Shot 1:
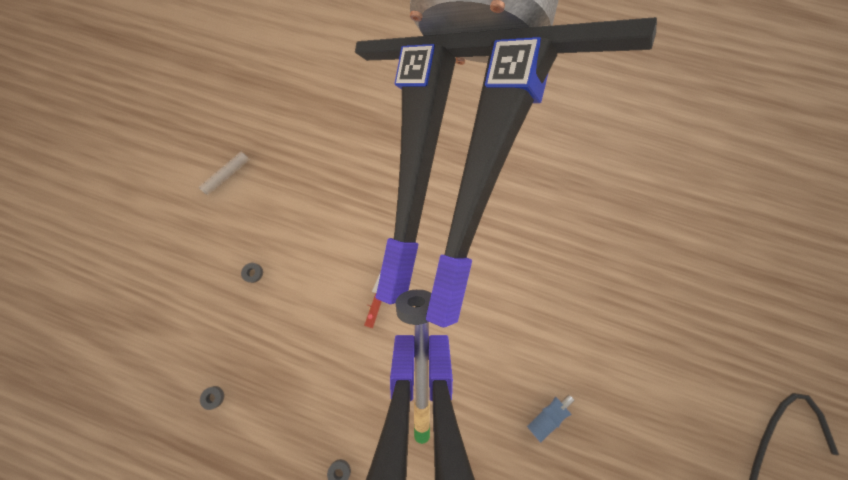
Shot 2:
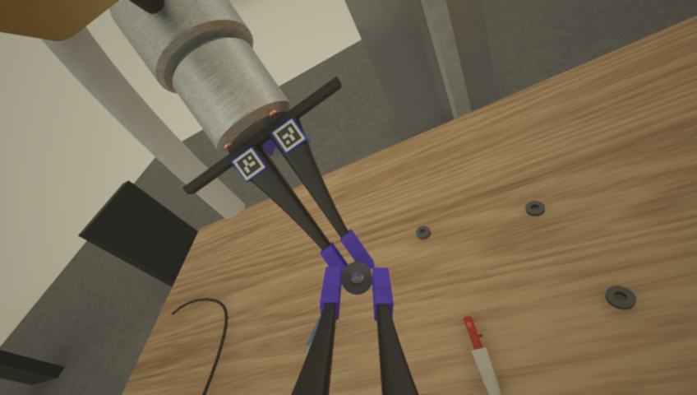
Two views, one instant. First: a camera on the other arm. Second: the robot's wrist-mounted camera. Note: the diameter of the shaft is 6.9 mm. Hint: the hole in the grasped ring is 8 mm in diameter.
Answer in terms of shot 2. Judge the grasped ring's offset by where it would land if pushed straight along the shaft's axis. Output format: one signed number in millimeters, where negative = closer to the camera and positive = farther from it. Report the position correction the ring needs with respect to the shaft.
3

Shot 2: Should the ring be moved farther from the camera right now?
Yes

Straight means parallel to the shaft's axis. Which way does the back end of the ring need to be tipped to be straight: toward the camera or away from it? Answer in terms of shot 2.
The back end needs to be tipped away from the camera.
